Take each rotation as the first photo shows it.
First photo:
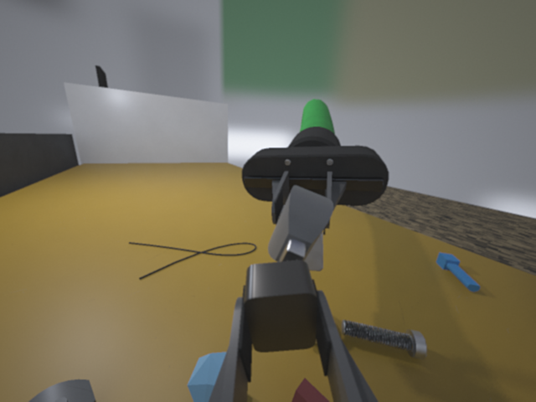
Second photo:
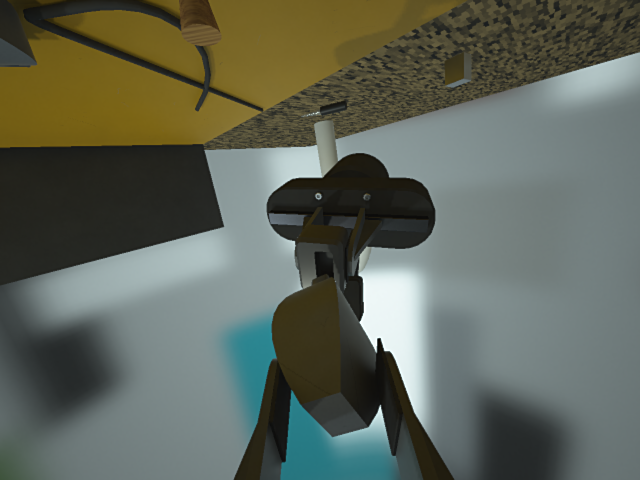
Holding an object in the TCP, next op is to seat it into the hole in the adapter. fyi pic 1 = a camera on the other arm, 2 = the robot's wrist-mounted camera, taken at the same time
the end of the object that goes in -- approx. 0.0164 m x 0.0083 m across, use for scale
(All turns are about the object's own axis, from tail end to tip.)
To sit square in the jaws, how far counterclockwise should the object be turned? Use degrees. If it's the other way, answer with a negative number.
22.6
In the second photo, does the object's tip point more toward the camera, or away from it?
away
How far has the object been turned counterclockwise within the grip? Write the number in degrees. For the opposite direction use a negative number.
-22.6
